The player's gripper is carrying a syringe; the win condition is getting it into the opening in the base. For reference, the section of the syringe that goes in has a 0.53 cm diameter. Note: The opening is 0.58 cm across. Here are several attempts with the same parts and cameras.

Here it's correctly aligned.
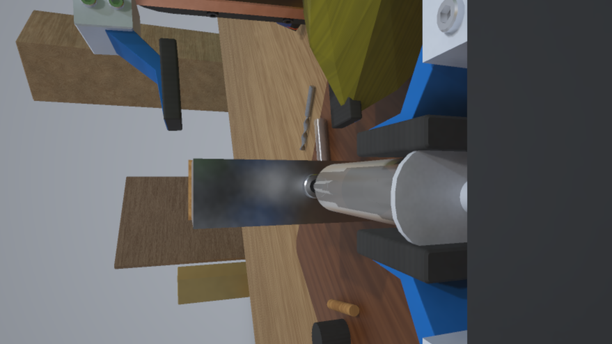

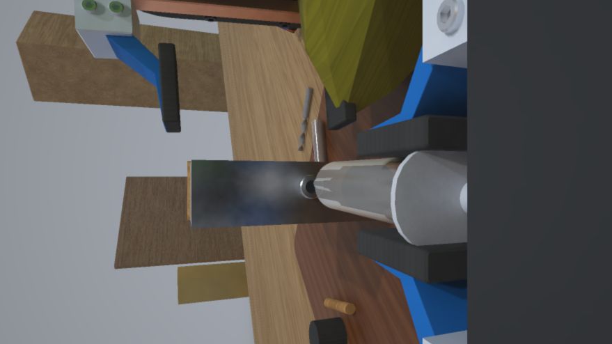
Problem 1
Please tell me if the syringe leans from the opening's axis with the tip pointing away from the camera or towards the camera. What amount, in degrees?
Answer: 0 deg
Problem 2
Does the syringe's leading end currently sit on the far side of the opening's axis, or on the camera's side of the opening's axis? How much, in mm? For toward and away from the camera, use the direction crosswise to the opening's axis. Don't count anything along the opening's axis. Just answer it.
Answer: far side, 0.5 mm
